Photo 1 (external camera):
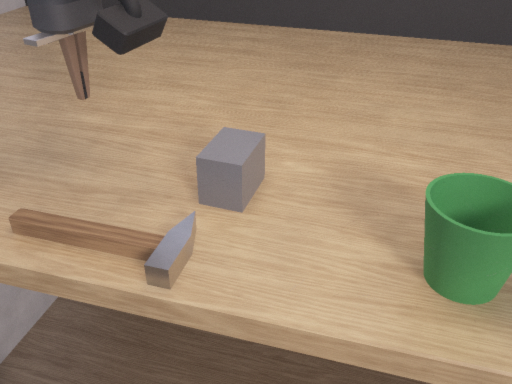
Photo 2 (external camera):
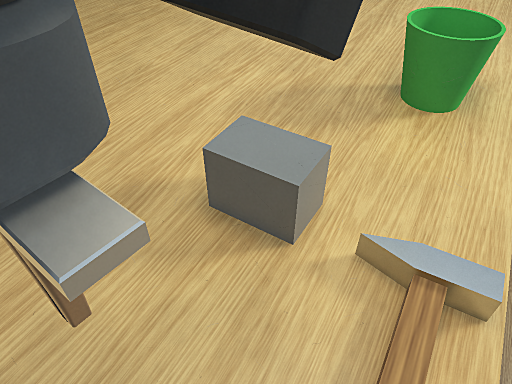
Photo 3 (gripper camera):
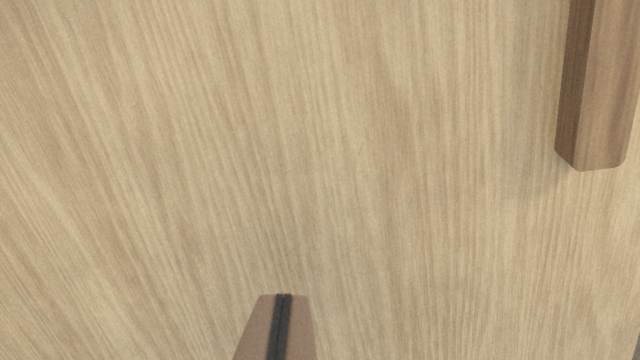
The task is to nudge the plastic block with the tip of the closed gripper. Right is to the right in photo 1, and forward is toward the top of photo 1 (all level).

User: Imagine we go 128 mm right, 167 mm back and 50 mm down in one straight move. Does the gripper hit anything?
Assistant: No.
